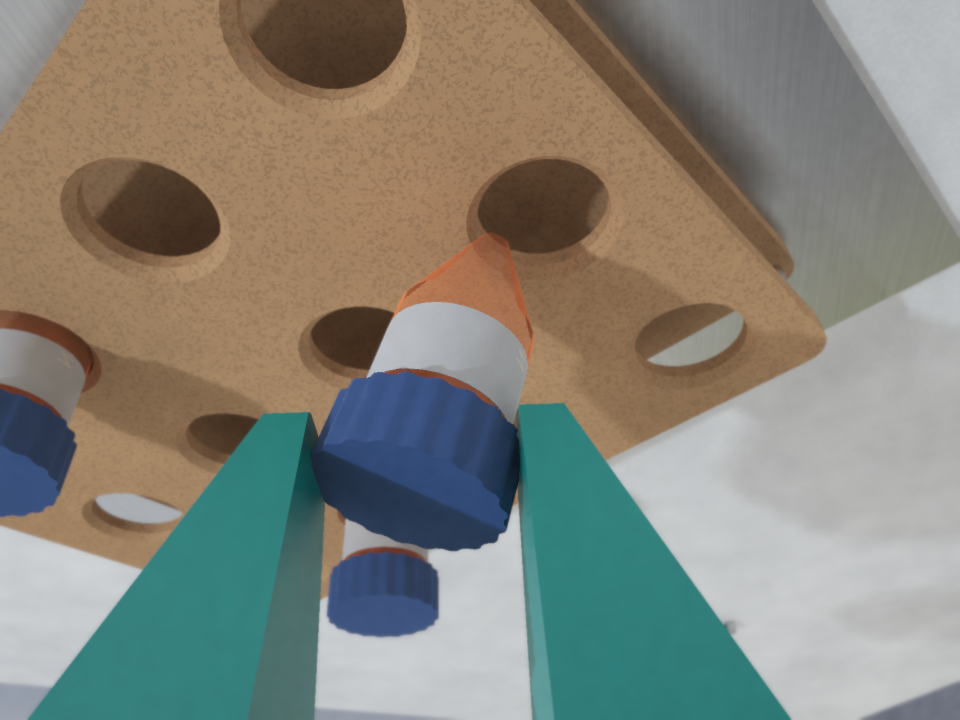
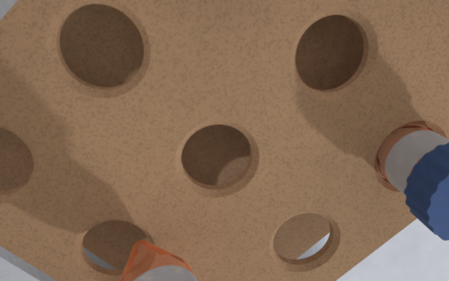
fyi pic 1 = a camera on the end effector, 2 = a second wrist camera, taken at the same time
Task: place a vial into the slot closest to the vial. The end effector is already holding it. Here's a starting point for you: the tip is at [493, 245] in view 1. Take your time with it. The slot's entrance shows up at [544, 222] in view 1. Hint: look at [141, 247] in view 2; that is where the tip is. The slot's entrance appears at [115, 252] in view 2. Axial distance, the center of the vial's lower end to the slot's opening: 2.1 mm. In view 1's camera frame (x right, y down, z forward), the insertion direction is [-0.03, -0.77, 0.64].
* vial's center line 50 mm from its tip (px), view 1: [411, 484]
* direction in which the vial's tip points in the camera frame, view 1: [0.24, -0.76, 0.61]
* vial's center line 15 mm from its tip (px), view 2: [151, 275]
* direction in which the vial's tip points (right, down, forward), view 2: [-0.40, -0.33, 0.85]
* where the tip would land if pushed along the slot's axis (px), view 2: [141, 243]
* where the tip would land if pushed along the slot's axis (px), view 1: [492, 237]
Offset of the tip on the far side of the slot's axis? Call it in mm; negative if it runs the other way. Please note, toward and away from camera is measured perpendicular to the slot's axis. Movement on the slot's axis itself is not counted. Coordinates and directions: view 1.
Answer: 2.0
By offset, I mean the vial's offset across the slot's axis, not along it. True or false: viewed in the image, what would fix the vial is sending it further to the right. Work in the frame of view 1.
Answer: True
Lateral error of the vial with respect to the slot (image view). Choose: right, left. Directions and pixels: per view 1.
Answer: Left
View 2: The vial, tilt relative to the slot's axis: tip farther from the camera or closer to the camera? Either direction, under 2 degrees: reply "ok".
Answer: farther
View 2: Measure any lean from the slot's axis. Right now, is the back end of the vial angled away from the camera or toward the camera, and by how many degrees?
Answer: Toward the camera, 4 degrees
